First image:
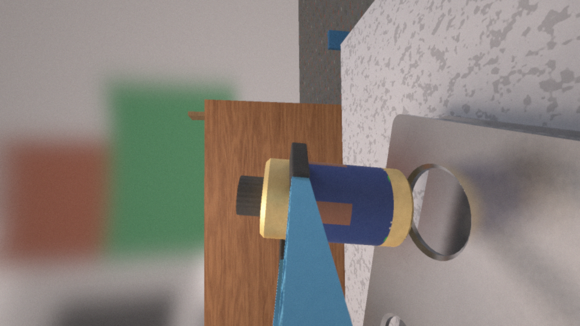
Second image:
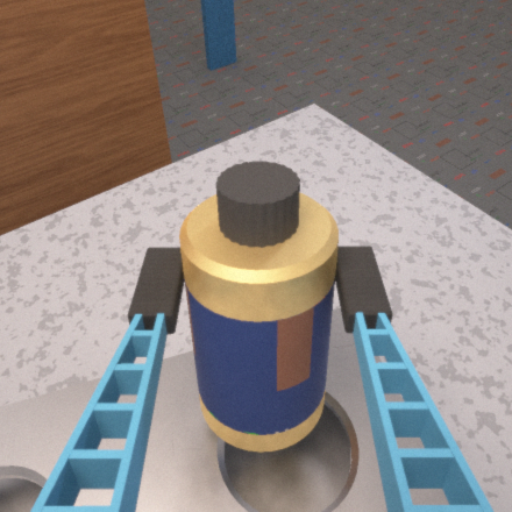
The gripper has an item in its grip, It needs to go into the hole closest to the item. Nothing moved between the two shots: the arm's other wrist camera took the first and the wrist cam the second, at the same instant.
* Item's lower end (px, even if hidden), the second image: (262, 396)
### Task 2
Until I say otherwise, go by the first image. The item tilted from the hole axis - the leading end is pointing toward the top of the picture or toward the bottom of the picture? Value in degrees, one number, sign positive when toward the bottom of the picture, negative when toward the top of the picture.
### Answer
7
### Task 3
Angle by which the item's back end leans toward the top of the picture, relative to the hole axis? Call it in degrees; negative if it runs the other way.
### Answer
7
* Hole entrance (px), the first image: (430, 210)
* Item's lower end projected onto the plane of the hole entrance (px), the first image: (411, 206)
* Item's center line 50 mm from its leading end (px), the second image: (259, 278)
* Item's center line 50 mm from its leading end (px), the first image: (299, 199)
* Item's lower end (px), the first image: (395, 207)
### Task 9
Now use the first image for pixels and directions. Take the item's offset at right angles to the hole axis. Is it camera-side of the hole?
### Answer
No.
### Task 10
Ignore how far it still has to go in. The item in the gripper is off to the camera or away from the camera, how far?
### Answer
Away from the camera, 13.5 mm.
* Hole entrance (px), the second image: (287, 444)
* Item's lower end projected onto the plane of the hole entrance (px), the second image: (262, 409)
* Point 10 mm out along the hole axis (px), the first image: (411, 211)
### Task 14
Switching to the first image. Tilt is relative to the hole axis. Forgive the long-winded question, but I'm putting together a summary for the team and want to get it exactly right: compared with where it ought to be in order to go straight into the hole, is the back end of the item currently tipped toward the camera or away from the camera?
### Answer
Away
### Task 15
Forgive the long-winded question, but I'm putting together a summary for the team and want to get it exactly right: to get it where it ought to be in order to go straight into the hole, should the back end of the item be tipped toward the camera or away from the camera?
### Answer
Toward
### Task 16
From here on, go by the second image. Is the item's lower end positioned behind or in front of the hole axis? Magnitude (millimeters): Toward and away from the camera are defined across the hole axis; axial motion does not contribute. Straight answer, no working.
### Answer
Behind, 11.1 mm
